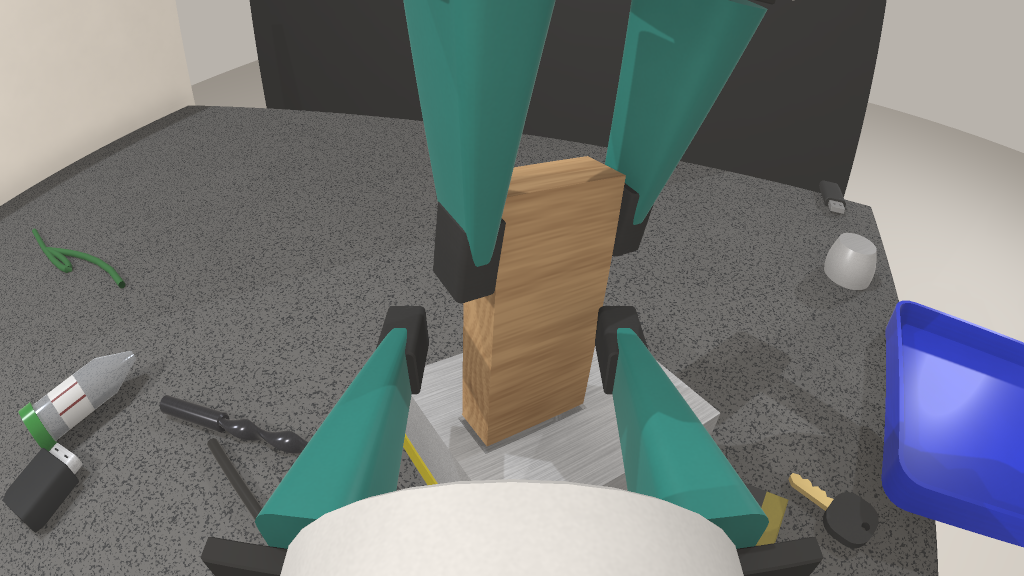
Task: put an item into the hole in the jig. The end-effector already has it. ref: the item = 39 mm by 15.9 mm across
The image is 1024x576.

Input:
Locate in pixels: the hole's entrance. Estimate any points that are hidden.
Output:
(523, 413)

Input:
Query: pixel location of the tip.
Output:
(524, 409)

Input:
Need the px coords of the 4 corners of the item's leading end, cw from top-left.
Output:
(462, 414), (556, 376), (583, 403), (486, 446)

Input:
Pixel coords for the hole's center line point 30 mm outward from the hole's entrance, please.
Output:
(531, 345)

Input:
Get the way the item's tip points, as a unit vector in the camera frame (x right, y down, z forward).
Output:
[-0.06, 0.84, 0.54]

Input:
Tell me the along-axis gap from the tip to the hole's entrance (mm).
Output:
1.9 mm

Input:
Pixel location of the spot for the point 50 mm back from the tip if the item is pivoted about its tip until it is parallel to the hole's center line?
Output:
(537, 285)

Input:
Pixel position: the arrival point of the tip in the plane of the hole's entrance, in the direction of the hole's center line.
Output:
(523, 413)

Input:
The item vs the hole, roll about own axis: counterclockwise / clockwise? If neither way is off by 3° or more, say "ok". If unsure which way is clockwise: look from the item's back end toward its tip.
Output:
ok

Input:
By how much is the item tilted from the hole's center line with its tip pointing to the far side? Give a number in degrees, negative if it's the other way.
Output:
0
